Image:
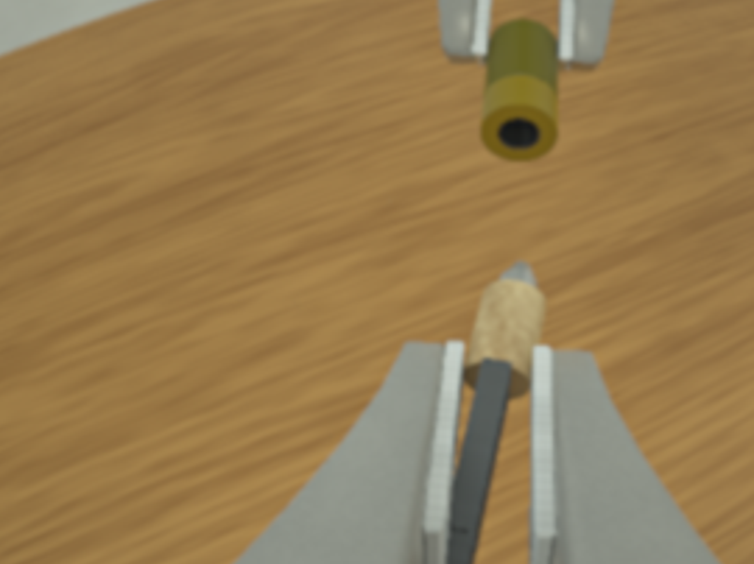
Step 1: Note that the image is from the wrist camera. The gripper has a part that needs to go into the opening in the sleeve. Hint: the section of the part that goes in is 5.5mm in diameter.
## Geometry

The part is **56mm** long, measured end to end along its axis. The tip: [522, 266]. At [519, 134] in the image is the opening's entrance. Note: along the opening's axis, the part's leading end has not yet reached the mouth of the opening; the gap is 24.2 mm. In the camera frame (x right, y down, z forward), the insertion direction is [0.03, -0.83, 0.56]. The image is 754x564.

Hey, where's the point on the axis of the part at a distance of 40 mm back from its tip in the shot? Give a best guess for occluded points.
[462, 530]

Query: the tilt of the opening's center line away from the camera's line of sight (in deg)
42 degrees

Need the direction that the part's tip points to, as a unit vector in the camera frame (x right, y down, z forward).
[0.18, -0.80, 0.58]

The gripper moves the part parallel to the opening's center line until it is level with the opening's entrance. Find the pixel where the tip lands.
[526, 149]

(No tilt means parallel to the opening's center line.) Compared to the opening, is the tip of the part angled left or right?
Right.

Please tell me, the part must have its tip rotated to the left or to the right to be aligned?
To the left.

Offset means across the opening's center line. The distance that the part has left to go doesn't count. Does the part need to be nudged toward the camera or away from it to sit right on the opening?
Toward it

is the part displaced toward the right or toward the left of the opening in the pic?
toward the right

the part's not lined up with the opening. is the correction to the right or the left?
to the left

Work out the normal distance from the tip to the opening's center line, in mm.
3.4 mm

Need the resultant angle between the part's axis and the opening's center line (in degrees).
8 degrees
